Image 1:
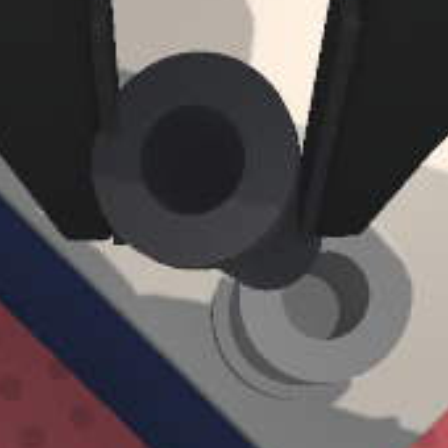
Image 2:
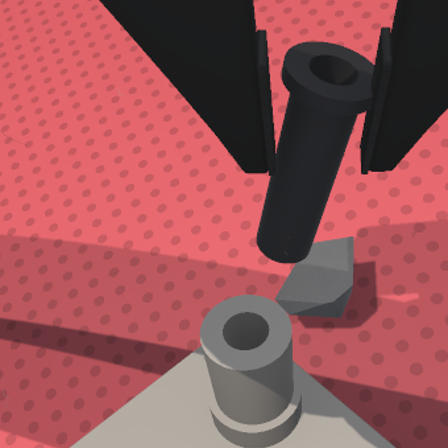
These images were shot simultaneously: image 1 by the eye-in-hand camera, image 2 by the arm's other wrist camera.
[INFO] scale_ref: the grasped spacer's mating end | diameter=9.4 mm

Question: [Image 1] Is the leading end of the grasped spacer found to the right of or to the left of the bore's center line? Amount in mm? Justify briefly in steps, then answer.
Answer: Tip at [268, 236], bore at [325, 295]
Gap along the axis ≈ 29.4 mm
Pushed straight in, it lands at [246, 273]
Its miss has a component of 79.3 px left
Scale that way ≈ 8.84 px/mm
Offset = 79.3 / 8.84 = 9.0 mm
Answer: 9.0 mm left
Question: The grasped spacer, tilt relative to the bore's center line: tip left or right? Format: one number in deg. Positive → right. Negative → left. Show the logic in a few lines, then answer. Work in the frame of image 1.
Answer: Tip at [268, 236]
30 mm back along its center line: [198, 166]
If it were straight, that would be at [310, 166]
The difference has a component of 111.1 px left
At about 16.3 px/mm, that's 111.1 / 16.3 = 6.8 mm
Its tail end leans asin(6.8 / 30) = 13° that way, so its tip points right
Answer: 13
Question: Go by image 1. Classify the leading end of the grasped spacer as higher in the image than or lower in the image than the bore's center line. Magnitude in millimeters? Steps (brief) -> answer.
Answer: Tip at [268, 236], bore at [325, 295]
Gap along the axis ≈ 29.4 mm
Pushed straight in, it lands at [246, 273]
Its miss has a component of 22.4 px toward the top of the picture
Scale that way ≈ 8.98 px/mm
Offset = 22.4 / 8.98 = 2.5 mm
Answer: 2.5 mm higher
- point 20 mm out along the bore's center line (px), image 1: [353, 276]
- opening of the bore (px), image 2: [245, 330]
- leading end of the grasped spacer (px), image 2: [283, 242]
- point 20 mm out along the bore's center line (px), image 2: [236, 268]
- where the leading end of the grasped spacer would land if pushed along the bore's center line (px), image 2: [287, 340]
